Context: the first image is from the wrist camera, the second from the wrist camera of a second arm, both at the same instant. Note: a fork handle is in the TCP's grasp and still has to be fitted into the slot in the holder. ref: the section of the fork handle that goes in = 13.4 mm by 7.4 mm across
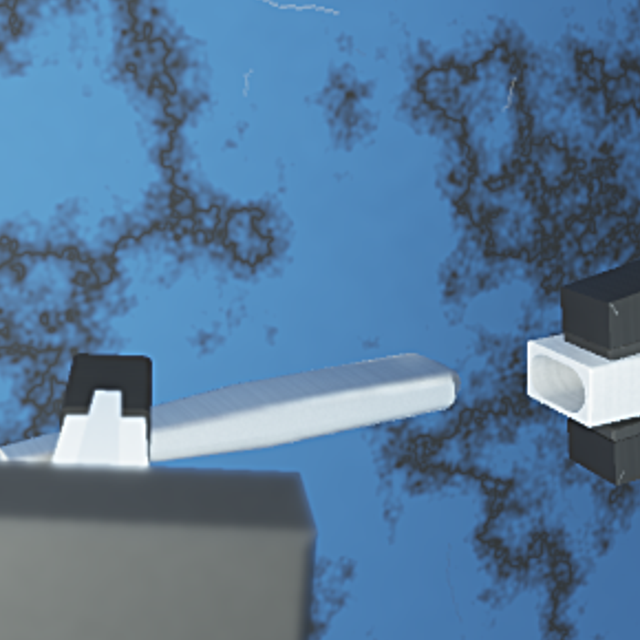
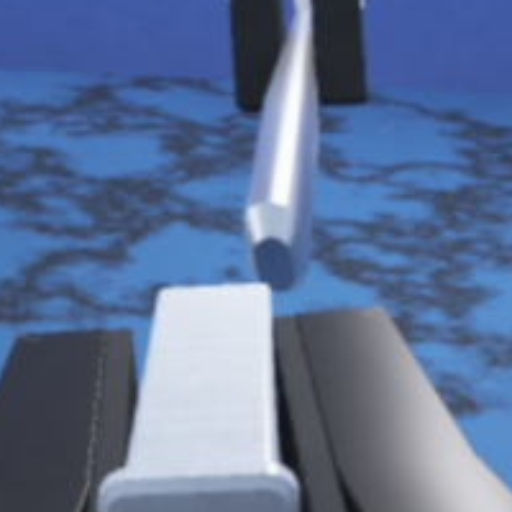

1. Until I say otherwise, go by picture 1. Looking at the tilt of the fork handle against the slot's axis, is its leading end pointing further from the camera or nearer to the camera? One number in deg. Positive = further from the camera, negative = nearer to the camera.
12

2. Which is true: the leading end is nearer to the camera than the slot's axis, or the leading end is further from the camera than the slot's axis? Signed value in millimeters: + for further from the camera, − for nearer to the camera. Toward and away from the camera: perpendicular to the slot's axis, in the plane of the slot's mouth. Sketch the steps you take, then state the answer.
Picture 1: leading end at (443, 377), slot at (556, 382)
Picture 2: leading end at (273, 265), slot at (219, 362)
Let g be the gap along the axis, d the offset away from picture 1's camera, and s the offset downward in picture 1
s ≈ -5.1 mm
In picture 1 it looks 17.5 mm out along the axis: 0.81 g + 0.59 d + 0.01 s = 17.5
In picture 2 it looks 12.1 mm out along the axis: 0.44 g - 0.84 d + 0.3 s = 12.1
Solving: g = 24.2 mm, d = -3.5 mm
Answer: -3.5

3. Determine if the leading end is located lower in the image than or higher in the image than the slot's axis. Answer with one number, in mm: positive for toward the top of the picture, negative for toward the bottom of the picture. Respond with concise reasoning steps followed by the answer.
Leading end at (443, 377), slot at (556, 382)
Gap along the axis ≈ 24.3 mm
Pushed straight in, it lands at (560, 352)
Its miss has a component of 28.6 px toward the top of the picture
Scale that way ≈ 5.64 px/mm
Offset = 28.6 / 5.64 = 5.1 mm
Answer: 5.1

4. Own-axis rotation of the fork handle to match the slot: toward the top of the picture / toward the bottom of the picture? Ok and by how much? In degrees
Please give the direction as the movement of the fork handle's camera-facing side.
up, 6°

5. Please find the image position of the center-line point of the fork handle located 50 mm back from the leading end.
(198, 425)

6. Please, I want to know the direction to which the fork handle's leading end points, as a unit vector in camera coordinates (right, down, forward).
[0.89, -0.08, 0.45]

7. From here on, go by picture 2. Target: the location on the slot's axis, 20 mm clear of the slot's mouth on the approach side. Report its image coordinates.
(223, 287)

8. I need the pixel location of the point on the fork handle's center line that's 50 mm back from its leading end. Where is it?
(295, 96)

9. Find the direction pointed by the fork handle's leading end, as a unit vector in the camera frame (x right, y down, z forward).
[-0.10, 0.51, -0.86]

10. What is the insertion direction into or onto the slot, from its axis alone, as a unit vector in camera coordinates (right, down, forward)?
[-0.02, 0.34, -0.94]

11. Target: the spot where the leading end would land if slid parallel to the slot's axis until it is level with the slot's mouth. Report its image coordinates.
(277, 352)

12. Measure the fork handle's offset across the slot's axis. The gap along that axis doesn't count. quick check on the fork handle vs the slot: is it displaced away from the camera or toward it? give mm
toward the camera, 1.2 mm

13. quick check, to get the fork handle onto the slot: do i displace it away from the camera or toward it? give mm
away from the camera, 1.2 mm
